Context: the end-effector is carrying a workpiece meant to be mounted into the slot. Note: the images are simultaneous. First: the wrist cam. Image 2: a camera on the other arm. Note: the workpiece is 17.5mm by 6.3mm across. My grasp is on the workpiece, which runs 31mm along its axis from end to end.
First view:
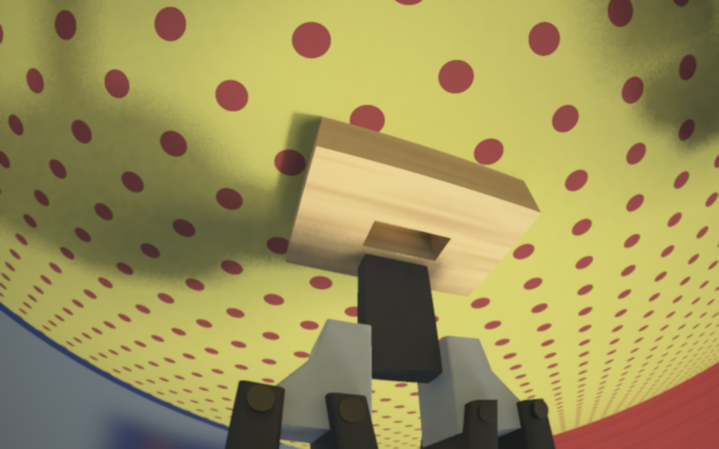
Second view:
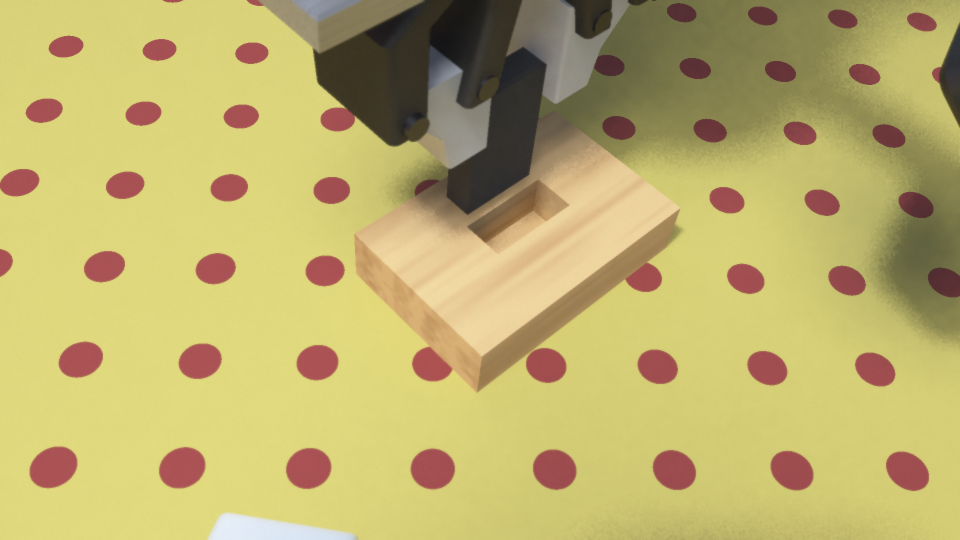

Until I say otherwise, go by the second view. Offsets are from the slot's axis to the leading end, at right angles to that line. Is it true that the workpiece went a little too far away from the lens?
Yes
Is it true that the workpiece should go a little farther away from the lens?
No
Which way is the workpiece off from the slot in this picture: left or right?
left
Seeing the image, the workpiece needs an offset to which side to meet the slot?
The right
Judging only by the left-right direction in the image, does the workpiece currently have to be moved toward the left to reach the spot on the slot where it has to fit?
No
